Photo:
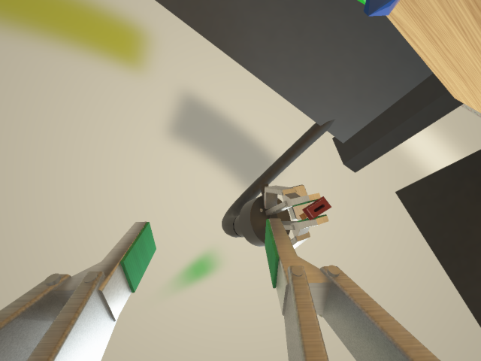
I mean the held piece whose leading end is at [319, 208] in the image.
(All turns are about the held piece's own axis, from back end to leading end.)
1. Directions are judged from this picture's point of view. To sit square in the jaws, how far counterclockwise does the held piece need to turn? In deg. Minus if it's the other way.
-18
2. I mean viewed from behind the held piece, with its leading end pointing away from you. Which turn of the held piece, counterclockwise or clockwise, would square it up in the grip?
Counterclockwise
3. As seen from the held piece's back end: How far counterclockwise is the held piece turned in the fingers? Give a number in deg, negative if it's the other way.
-18
